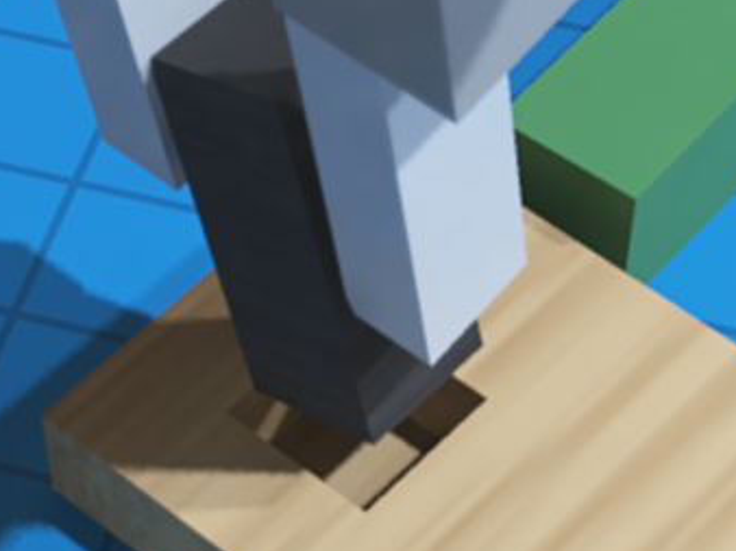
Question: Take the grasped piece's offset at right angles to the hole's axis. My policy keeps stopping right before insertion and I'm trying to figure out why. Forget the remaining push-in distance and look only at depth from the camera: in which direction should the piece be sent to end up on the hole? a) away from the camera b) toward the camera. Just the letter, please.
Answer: b

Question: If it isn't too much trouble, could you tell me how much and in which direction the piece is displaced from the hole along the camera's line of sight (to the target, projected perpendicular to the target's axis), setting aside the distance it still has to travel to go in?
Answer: 1 mm away from the camera

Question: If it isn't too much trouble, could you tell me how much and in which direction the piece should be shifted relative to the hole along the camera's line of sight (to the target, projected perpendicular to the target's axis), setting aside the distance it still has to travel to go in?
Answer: 1 mm toward the camera

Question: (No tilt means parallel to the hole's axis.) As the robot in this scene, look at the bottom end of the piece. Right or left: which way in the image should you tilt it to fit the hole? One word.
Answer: left

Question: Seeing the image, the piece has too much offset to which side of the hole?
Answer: The right

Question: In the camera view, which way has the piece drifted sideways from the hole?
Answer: To the right

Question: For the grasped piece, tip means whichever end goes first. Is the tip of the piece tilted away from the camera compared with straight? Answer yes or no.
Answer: no

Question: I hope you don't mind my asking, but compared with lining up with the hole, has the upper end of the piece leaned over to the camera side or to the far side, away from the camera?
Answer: Far side

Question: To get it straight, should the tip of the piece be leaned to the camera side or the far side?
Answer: Lean it 12° to the far side.
